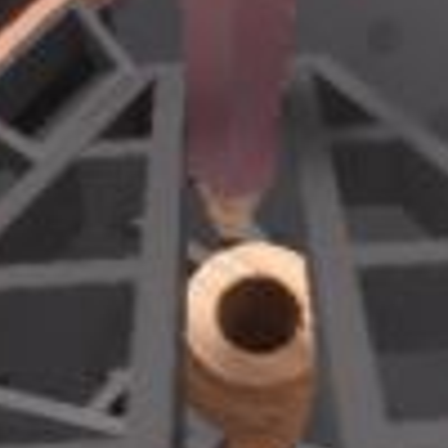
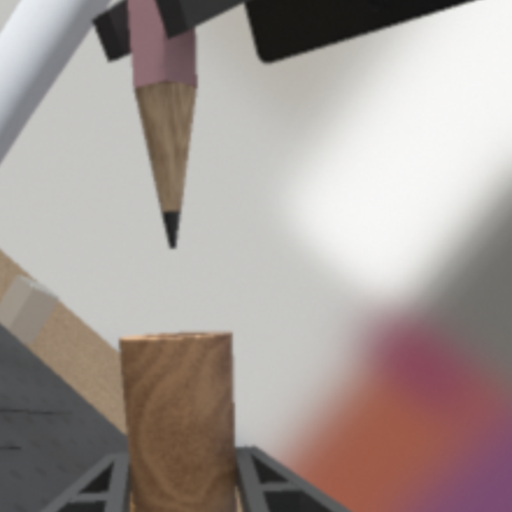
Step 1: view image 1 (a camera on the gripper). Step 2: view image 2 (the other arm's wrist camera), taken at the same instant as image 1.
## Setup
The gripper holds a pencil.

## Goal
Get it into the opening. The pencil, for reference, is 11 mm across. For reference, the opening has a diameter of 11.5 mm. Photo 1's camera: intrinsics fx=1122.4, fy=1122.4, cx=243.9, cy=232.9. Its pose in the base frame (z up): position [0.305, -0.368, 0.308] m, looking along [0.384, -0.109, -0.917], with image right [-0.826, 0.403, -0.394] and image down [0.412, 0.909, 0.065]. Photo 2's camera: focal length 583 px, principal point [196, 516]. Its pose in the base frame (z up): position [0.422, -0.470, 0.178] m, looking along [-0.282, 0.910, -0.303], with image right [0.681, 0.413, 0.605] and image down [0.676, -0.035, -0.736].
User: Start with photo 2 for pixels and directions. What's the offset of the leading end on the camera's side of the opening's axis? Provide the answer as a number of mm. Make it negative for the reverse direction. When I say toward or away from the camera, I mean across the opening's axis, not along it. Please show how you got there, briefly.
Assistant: Photo 2: leading end at [172, 248], opening at [175, 335]
Photo 1: leading end at [229, 246], opening at [259, 312]
Let g be the gap along the axis, d the offset away from photo 2's camera, and s the offset to the right in photo 2
s ≈ 0.4 mm
In photo 2 it looks 13.6 mm out along the axis: 1.0 g + 0.05 d = 13.6
In photo 1 it looks -5.0 mm across the axis (right is positive): 0.87 d - 0.49 s = -5.0
Solving: g = 13.9 mm, d = -5.5 mm
So: 5.5
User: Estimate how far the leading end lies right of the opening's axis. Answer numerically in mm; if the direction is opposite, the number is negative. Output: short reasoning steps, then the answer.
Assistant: Leading end at [172, 248], opening at [175, 335]
Gap along the axis ≈ 13.9 mm
Pushed straight in, it lands at [177, 336]
Its miss has a component of 2.0 px right
Scale that way ≈ 5.62 px/mm
Offset = 2.0 / 5.62 = 0.4 mm
So: 0.4
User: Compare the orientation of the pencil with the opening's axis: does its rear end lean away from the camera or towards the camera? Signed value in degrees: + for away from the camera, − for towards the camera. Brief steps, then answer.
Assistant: If it were straight, the pencil would be seen about 95° from end-on
It's seen about 94° from end-on
Its rear end leans 95 - 94 = 1° towards the camera, so its leading end points away from the camera
So: -1
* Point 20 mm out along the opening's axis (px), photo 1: [268, 247]
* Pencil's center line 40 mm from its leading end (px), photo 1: [238, 59]
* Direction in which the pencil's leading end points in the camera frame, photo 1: [-0.03, 0.45, 0.89]
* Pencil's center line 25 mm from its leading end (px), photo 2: [164, 66]
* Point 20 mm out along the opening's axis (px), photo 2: [168, 212]
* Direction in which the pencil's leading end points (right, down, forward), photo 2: [0.04, 0.94, 0.35]
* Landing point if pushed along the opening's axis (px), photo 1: [225, 291]
